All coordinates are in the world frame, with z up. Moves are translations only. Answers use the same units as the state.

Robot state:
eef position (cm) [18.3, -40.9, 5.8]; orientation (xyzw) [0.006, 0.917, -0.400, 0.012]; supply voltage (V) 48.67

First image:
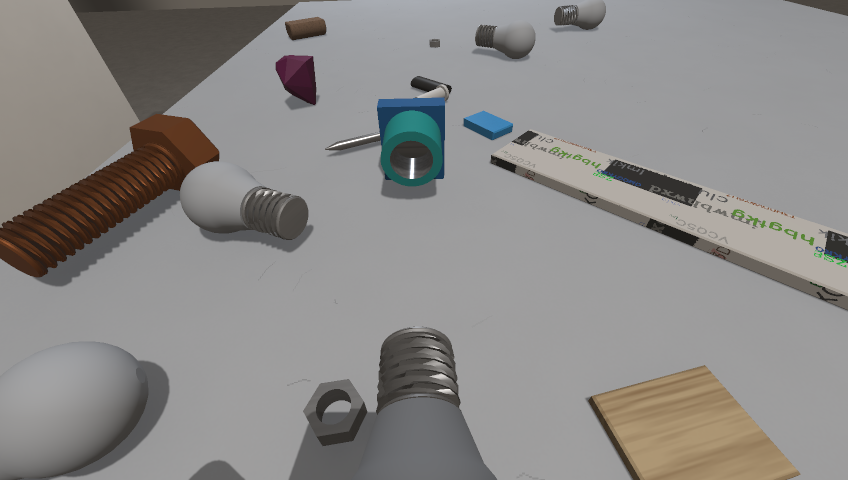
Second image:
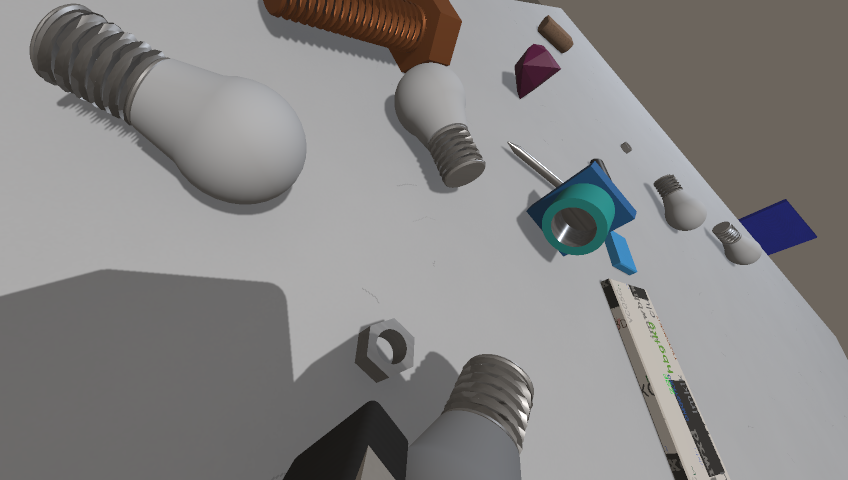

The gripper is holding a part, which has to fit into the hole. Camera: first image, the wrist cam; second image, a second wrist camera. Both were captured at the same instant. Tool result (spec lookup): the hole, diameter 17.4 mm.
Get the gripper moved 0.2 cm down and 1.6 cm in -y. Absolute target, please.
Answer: [18.3, -42.5, 5.6]
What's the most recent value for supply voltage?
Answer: 48.67 V
